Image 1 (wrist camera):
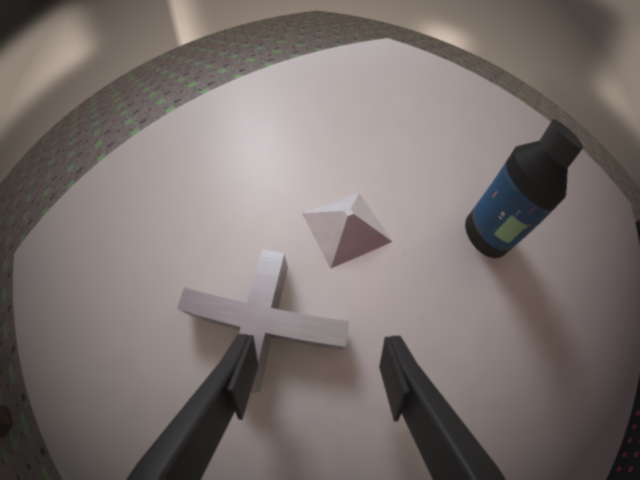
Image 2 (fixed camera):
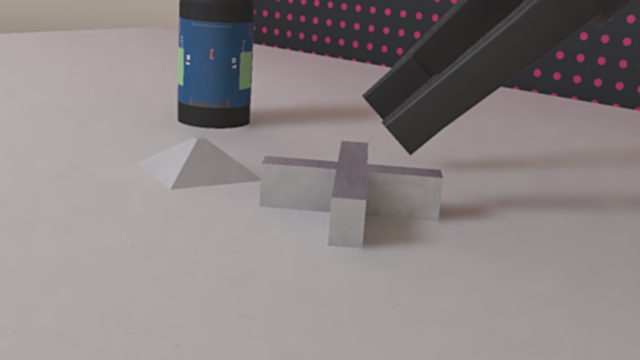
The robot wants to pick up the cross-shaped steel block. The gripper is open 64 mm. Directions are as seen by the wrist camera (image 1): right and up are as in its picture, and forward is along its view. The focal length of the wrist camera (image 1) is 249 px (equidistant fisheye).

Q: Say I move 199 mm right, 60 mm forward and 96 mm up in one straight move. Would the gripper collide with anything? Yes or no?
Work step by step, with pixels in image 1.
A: Path of the gripper's tip: (318, 354) to (528, 199)
Height above the table: 38 mm to 34 mm
After 129 mm, a finger hits the bottle at (519, 231).
Answer: Yes
